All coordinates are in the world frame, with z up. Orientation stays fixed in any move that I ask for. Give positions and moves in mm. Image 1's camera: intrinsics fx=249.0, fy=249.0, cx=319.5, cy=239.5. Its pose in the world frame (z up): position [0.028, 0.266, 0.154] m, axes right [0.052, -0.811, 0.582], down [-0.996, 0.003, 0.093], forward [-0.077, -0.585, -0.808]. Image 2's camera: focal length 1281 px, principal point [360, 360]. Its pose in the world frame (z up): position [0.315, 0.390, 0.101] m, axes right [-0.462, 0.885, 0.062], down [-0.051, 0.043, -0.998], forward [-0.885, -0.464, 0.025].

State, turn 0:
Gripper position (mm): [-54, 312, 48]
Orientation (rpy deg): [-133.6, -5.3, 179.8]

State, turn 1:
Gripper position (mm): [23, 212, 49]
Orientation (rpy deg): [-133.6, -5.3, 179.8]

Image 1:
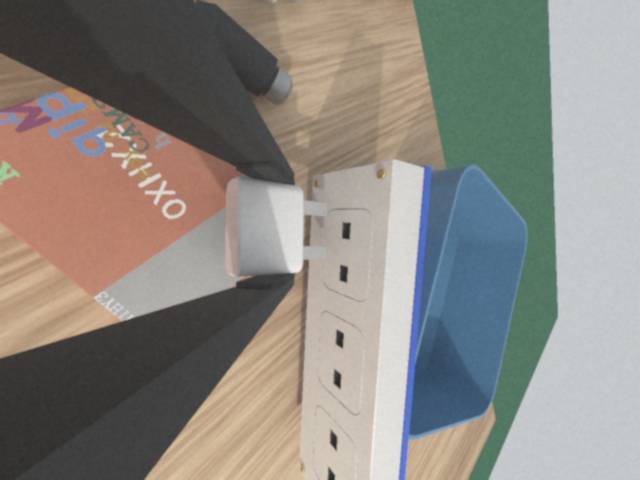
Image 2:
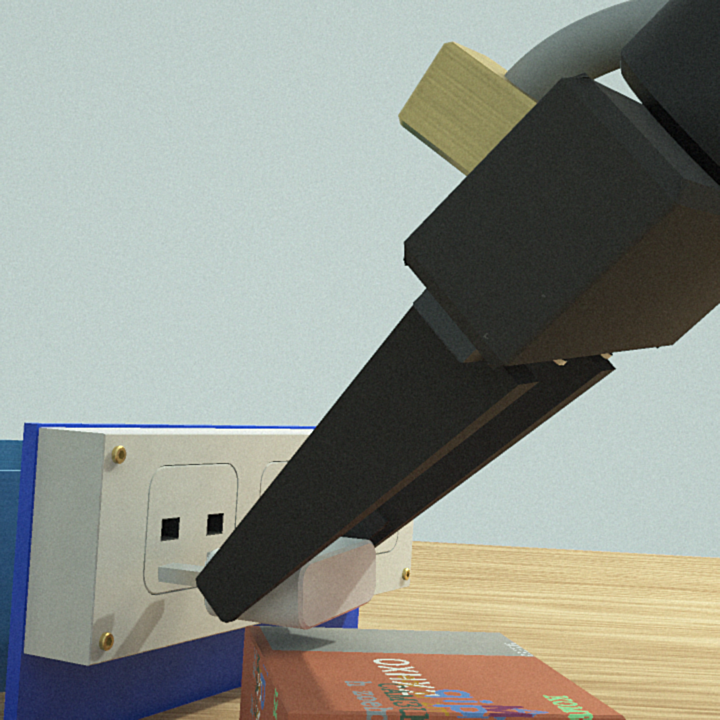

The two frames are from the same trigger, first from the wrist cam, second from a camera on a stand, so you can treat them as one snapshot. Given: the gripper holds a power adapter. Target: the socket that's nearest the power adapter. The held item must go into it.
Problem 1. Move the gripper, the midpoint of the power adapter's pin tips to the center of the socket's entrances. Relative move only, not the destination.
[-10, -6, 9]
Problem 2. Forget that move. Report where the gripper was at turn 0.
[-54, 312, 48]
